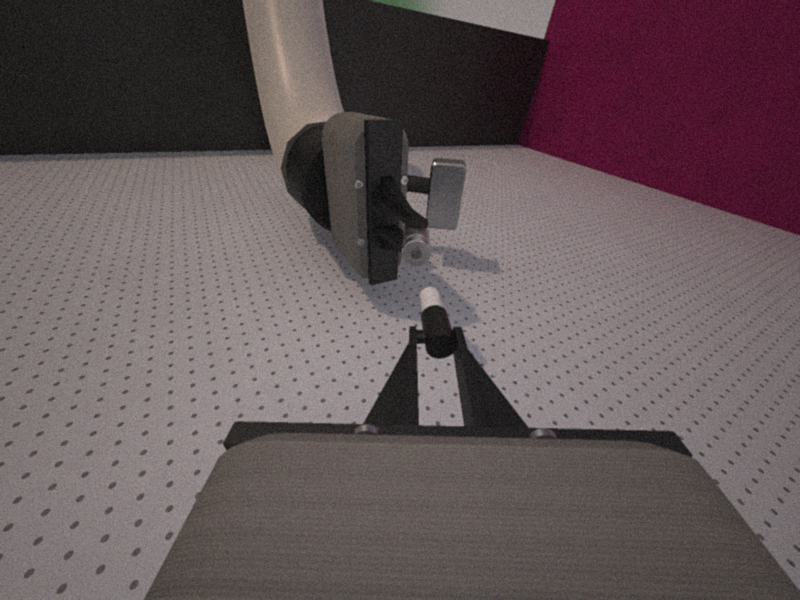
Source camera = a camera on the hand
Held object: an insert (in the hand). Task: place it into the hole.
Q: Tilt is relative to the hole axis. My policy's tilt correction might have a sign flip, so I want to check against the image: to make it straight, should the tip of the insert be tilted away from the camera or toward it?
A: The tip should be tilted toward the camera.
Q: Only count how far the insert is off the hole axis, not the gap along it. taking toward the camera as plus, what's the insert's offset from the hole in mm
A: -10.9 mm
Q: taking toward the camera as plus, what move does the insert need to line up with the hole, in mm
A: +10.9 mm
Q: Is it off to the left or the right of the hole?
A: right
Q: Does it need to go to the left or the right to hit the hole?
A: left
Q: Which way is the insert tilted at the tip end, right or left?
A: Left
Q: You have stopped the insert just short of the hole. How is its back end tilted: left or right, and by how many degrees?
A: Right, 4.5°
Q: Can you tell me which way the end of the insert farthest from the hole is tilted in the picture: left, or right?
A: Right
